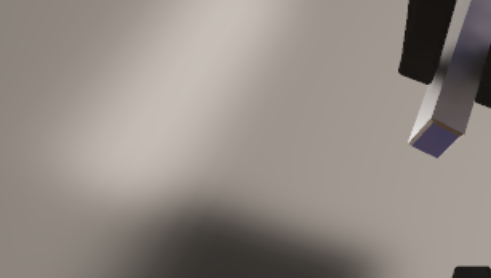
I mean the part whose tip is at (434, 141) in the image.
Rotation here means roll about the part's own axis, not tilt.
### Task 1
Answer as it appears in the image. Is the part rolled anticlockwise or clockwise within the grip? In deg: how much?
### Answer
clockwise, 15°
